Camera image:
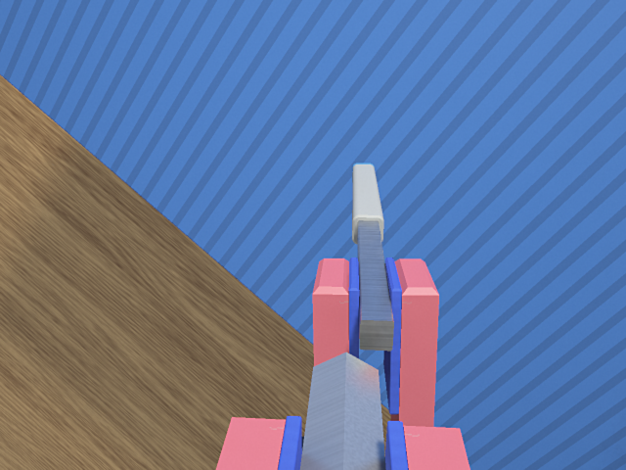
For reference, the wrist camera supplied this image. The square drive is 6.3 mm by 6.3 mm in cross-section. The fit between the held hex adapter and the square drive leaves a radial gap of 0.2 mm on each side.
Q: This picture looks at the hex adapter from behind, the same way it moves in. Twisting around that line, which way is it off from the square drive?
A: Counterclockwise.

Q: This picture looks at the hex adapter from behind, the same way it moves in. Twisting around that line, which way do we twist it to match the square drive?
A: Clockwise.

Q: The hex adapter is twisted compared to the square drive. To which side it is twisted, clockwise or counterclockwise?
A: Counterclockwise

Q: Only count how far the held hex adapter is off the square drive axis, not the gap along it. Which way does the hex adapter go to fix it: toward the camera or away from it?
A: Toward the camera, 5.5 mm.

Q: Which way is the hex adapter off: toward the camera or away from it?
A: Away from the camera, 5.5 mm.

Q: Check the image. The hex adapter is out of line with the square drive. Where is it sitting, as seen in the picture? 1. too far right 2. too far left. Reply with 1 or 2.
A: 2

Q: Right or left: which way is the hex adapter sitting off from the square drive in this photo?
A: left

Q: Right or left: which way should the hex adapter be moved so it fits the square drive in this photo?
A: right
